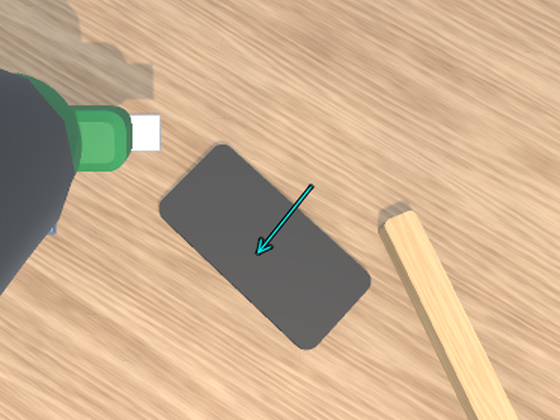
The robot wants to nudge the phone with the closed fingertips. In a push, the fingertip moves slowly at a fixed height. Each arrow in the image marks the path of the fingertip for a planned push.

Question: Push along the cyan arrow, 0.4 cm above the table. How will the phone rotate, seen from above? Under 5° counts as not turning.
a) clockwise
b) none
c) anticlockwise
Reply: b

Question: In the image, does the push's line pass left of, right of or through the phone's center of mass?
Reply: Through it

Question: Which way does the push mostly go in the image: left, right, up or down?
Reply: down

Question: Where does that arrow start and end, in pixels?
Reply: From (311, 186) to (258, 252)
